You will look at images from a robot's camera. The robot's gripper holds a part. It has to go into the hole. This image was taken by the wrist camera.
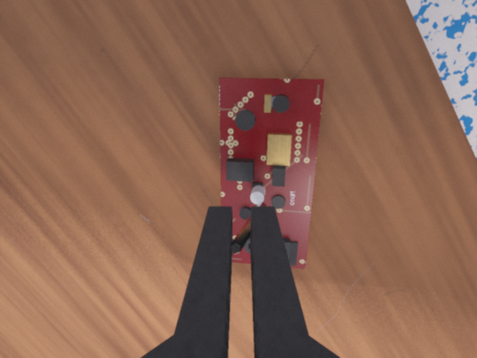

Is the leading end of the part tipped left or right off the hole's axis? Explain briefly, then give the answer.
Leading end at (262, 206)
30 mm back along its center line: (237, 244)
If it were straight, that would be at (253, 257)
The difference has a component of 18.0 px left
At about 3.95 px/mm, that's 18.0 / 3.95 = 4.6 mm
Its back end leans asin(4.6 / 30) = 9° that way, so its leading end points right
Answer: Right

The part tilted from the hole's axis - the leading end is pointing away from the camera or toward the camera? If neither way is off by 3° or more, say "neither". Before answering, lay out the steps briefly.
Leading end at (262, 206)
30 mm back along its center line: (237, 244)
If it were straight, that would be at (253, 257)
The difference has a component of 8.7 px toward the camera
At about 3.32 px/mm, that's 8.7 / 3.32 = 2.6 mm
Its back end leans asin(2.6 / 30) = 5° that way, so its leading end points away from the camera
Answer: Away

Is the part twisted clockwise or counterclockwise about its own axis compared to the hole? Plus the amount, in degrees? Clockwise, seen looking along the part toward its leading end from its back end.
Can't tell exactly from this view: somewhere between 7° clockwise and 26° counterclockwise. A closer look or another angle would help.

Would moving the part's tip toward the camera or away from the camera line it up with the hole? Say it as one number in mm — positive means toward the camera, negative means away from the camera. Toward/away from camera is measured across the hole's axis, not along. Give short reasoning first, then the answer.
Leading end at (262, 206), hole at (252, 246)
Gap along the axis ≈ 4.1 mm
Pushed straight in, it lands at (263, 200)
Its miss has a component of 46.9 px toward the camera
Scale that way ≈ 2.4 px/mm
Offset = 46.9 / 2.4 = 19.5 mm
Answer: -19.5

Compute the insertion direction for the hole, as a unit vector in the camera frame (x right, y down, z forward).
[0.15, -0.36, 0.92]

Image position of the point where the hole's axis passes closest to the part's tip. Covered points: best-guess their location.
(251, 253)
